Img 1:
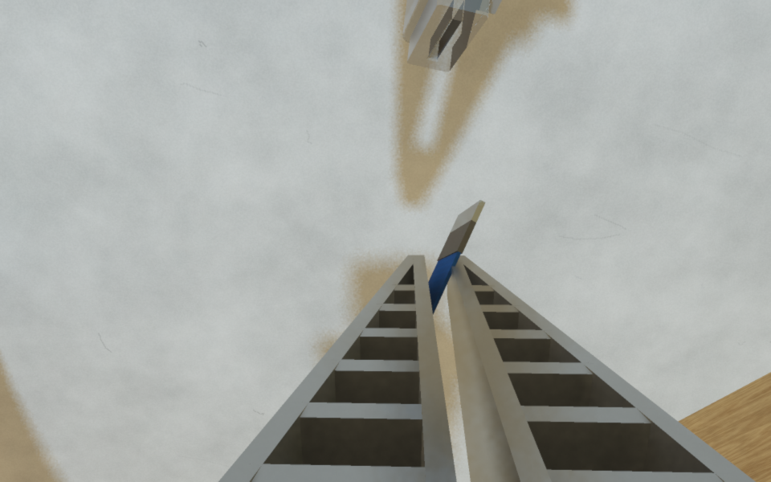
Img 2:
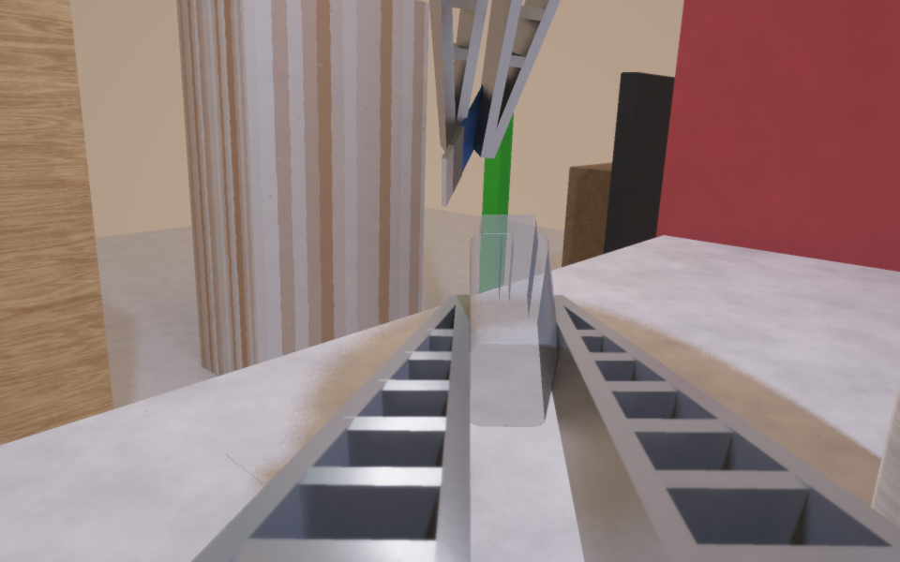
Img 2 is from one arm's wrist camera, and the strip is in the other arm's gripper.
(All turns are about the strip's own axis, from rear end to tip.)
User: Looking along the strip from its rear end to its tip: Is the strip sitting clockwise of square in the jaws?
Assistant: yes

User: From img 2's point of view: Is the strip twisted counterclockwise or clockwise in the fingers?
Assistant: counterclockwise
